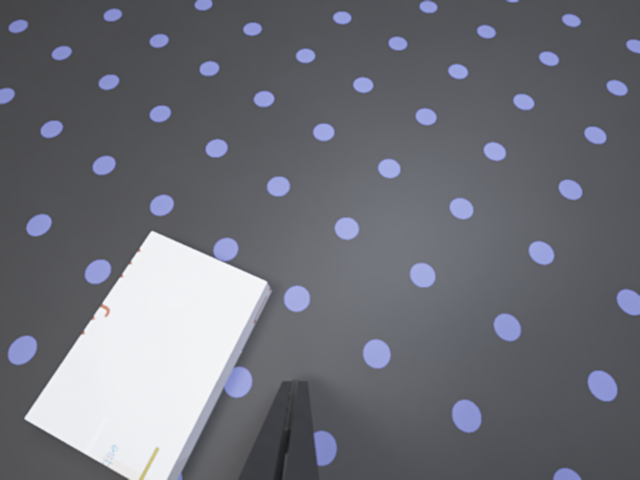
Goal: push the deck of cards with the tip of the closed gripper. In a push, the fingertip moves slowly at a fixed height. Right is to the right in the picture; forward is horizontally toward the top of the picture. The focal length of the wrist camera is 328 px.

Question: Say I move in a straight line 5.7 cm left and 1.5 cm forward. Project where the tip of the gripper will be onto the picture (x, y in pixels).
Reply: [170, 352]

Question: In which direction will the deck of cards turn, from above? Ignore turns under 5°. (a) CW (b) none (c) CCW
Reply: b

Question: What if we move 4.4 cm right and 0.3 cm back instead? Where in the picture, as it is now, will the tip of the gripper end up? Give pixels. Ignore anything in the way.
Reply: [395, 397]

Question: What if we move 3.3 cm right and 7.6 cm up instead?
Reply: [422, 409]

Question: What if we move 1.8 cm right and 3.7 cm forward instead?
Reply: [335, 303]

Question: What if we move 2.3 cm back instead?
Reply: [293, 449]

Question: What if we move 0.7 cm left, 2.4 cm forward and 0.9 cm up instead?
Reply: [279, 329]

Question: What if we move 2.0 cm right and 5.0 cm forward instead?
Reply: [338, 278]

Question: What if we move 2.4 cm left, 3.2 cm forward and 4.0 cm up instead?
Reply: [222, 297]
